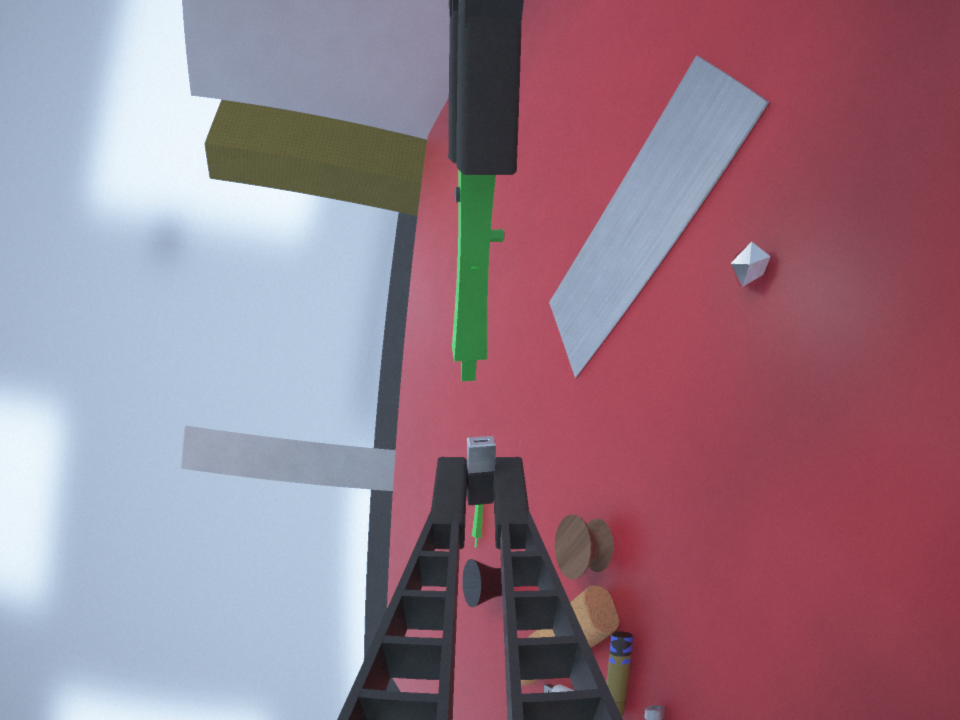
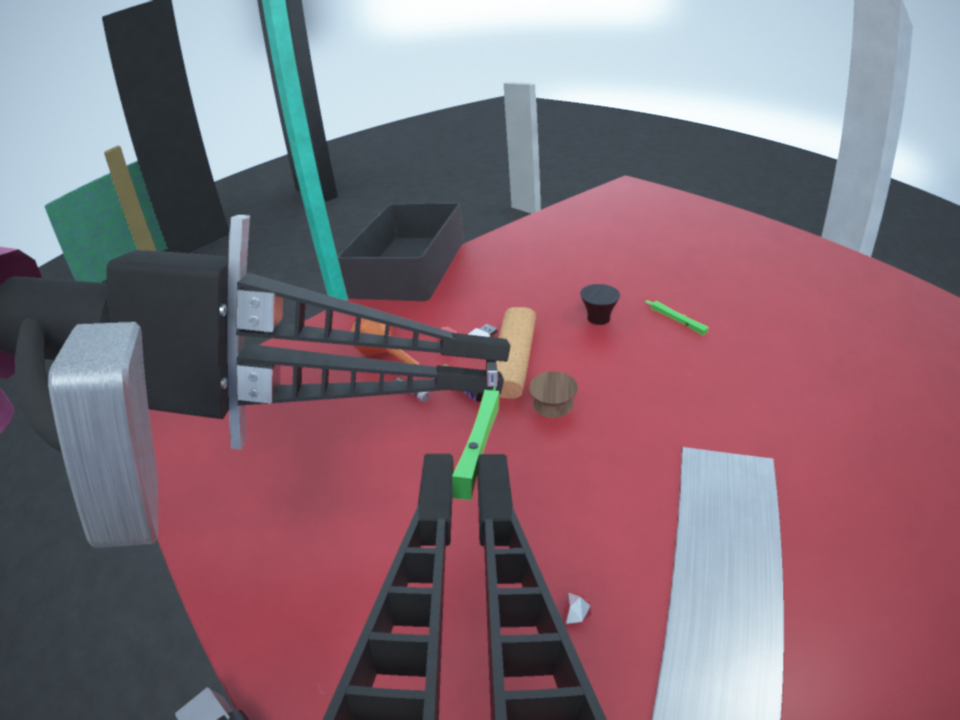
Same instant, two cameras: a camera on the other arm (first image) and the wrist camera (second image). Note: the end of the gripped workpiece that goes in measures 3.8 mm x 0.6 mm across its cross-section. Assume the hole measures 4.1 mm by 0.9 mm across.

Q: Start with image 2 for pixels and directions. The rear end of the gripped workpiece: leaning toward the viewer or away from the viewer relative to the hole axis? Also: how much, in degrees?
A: Toward, 1.6°
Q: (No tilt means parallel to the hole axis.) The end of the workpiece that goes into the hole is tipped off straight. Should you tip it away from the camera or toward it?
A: toward
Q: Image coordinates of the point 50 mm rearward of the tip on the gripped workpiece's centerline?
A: [472, 456]
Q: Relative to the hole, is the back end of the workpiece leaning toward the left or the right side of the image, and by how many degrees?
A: Toward the left side, 10.6 degrees
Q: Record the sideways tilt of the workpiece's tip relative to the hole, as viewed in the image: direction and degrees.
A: Right, 10.6°
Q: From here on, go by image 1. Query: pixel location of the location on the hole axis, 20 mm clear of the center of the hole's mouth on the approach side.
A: [483, 378]
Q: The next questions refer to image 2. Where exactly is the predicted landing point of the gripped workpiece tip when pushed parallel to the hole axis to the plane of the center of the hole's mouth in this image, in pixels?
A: [492, 371]
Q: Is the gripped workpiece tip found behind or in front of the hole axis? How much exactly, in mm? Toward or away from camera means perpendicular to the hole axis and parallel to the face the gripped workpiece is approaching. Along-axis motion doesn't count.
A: In front, 4 mm
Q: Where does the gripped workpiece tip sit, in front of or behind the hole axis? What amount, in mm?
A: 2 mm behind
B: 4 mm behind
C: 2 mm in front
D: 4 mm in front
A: D
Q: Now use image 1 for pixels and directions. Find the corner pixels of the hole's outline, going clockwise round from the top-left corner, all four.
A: [473, 440], [488, 438], [489, 440], [474, 442]
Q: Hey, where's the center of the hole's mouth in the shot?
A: [481, 440]
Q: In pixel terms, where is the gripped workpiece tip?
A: [468, 380]
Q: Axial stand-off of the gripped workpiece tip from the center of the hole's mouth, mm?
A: 20 mm
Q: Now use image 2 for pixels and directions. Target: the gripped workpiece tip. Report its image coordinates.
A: [494, 390]
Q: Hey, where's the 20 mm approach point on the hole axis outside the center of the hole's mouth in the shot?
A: [494, 399]
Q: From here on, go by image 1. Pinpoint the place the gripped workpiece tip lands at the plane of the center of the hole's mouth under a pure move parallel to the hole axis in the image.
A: [467, 441]
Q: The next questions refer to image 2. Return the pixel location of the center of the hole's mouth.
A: [492, 379]
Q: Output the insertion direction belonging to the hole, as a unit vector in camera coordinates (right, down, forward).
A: [-0.02, -0.37, 0.93]
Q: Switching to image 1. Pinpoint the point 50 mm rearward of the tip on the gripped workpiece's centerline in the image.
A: [476, 190]
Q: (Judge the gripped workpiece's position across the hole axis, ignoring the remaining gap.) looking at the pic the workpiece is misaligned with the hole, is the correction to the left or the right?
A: to the right
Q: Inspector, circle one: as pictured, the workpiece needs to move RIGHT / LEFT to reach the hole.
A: Right
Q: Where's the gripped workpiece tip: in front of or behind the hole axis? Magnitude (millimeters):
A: In front, 1 mm
